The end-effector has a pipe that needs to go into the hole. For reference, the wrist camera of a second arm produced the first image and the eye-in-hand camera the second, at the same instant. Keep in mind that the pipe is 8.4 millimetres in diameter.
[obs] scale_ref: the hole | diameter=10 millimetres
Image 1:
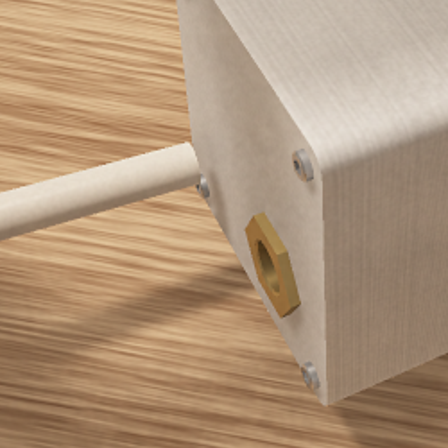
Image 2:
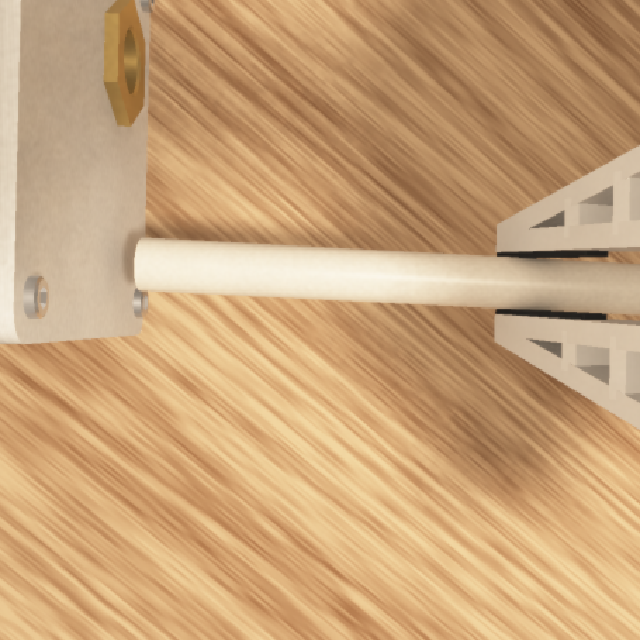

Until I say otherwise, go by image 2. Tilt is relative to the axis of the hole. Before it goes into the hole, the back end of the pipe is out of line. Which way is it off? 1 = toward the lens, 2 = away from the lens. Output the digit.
1
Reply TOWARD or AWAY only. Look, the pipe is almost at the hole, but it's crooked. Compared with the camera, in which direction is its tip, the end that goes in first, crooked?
AWAY
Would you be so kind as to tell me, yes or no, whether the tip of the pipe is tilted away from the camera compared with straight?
Yes
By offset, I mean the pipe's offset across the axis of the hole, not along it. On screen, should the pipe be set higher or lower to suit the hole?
higher
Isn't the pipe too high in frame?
No
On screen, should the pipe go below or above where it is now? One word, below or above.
above
